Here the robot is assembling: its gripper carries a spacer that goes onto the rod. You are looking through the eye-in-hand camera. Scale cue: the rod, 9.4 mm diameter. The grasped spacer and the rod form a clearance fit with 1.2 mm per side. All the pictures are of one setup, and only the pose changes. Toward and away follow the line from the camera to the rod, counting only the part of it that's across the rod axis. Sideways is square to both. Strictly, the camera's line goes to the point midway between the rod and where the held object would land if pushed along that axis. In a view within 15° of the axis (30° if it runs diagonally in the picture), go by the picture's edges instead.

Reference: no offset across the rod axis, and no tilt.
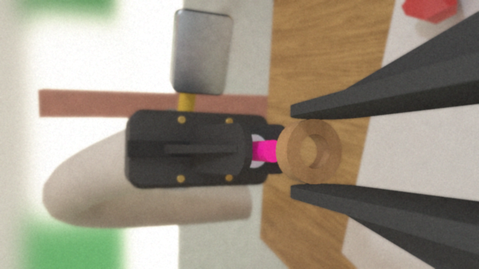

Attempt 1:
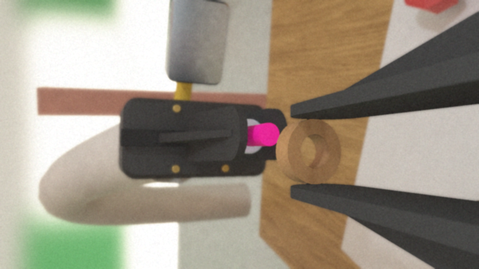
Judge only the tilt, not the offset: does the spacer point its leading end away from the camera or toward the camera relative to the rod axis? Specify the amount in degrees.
Toward, 2.4 degrees

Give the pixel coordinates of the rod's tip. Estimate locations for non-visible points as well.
[269, 134]

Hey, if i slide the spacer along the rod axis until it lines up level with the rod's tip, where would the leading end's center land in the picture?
[278, 151]

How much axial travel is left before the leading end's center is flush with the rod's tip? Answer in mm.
18 mm

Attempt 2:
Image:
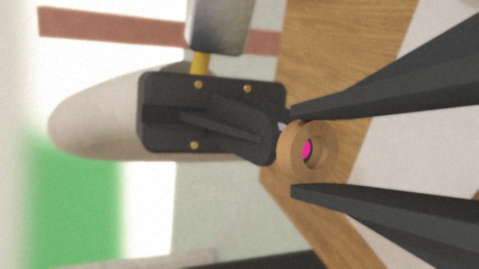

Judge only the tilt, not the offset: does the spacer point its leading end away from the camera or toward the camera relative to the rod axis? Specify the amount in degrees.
Toward, 7.2 degrees

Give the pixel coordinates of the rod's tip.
[300, 149]

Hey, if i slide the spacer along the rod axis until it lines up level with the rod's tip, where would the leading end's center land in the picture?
[282, 142]

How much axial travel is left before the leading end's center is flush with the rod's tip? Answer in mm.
13 mm

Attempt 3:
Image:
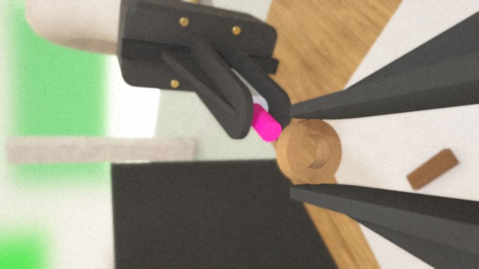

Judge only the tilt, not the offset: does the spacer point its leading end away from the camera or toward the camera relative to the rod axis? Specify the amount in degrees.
Away, 22.4 degrees

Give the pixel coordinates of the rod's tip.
[271, 132]

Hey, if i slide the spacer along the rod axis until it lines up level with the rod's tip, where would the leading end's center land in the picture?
[276, 123]

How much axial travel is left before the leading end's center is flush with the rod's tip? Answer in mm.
22 mm

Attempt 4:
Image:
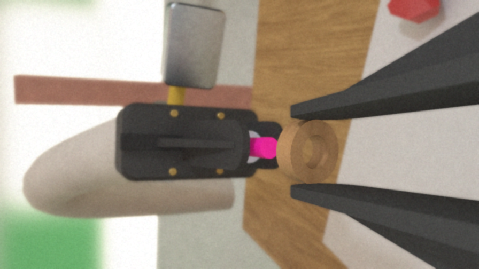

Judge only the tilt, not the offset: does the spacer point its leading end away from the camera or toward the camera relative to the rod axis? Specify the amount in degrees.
Toward, 6.3 degrees

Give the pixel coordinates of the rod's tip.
[269, 147]

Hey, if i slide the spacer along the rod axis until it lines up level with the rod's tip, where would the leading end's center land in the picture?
[261, 148]

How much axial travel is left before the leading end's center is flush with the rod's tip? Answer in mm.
28 mm

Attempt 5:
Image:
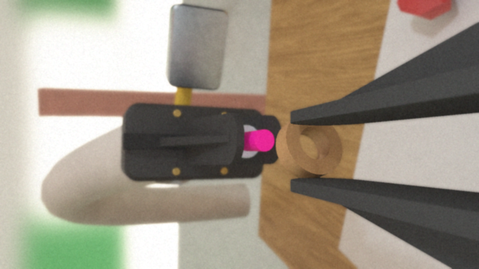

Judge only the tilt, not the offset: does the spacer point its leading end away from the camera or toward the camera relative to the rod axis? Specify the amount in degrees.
Toward, 0.9 degrees

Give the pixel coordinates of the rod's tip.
[264, 140]

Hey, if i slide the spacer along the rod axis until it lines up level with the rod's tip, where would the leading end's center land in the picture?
[269, 150]

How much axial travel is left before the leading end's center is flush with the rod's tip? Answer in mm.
27 mm

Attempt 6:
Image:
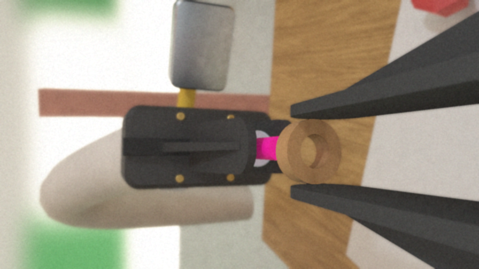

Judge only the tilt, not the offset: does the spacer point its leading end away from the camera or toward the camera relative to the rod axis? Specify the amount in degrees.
Toward, 1.3 degrees

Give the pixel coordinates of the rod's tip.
[279, 148]

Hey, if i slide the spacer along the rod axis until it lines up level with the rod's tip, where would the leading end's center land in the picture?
[287, 151]

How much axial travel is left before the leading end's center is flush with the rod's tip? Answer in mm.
11 mm

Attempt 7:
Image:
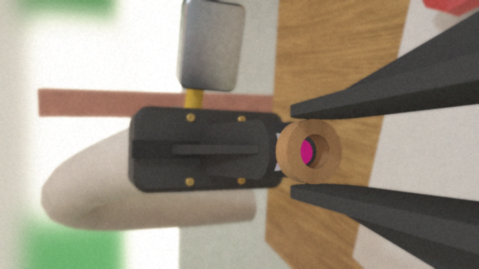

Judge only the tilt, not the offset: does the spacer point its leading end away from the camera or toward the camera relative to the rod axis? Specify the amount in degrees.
Toward, 0.4 degrees

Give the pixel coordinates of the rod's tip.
[301, 152]

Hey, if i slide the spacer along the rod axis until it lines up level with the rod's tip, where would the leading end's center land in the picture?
[299, 151]

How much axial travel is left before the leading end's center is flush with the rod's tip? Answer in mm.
2 mm
